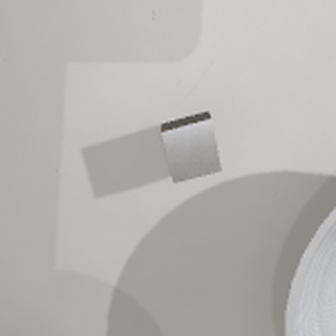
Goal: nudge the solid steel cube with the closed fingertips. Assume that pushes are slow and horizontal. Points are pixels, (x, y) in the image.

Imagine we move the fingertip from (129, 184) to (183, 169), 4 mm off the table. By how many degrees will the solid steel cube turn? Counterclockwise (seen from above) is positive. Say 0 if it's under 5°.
52
